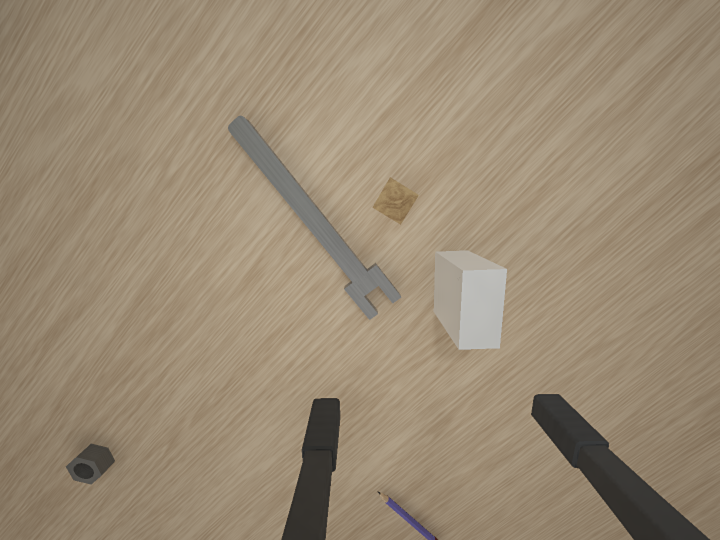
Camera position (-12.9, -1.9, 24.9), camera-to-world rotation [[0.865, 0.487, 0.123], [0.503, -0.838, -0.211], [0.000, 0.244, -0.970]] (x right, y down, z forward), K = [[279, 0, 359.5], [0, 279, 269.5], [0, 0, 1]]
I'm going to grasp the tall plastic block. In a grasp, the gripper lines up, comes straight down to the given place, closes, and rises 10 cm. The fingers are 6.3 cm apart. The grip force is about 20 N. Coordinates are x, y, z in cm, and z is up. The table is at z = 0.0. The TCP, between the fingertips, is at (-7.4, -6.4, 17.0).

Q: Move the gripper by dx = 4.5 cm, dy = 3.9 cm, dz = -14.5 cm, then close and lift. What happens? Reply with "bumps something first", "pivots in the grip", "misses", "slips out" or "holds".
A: holds

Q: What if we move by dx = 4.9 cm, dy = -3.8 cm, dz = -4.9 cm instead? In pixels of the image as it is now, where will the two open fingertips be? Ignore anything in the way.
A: (389, 433) and (504, 430)

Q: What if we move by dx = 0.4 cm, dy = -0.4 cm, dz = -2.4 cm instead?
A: (347, 378) and (497, 375)

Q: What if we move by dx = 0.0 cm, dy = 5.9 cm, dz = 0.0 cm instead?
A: (441, 256) and (662, 251)

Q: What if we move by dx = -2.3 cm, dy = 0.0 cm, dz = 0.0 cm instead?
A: (277, 377) and (474, 373)

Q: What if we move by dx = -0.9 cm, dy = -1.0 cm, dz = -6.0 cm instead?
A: (325, 333) and (441, 331)

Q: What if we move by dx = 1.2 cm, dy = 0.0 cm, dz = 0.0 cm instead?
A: (372, 424) and (561, 421)

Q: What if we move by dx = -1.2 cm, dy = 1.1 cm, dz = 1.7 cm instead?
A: (315, 404) and (561, 400)
